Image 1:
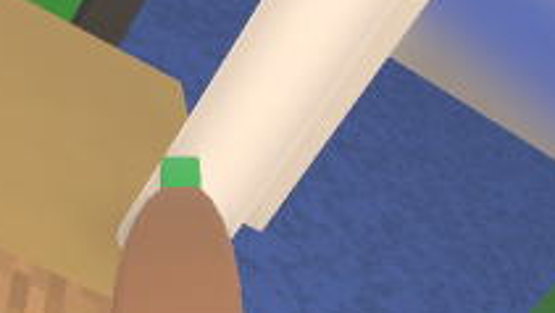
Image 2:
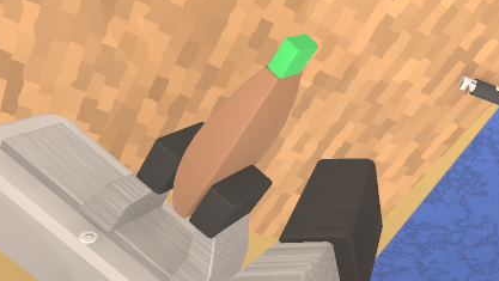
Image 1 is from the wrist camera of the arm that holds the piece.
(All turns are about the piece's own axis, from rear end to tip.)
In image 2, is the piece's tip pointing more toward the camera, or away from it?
toward
